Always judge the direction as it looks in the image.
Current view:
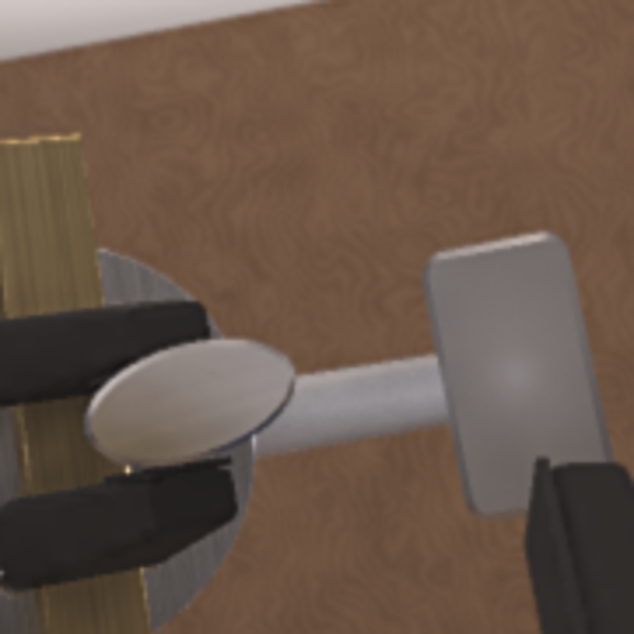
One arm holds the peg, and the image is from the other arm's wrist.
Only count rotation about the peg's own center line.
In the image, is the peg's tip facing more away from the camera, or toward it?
Toward

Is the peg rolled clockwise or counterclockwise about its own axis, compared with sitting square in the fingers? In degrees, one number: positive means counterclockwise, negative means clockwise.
7

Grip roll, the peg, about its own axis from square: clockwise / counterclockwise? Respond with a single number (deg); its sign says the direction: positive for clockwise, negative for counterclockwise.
-7
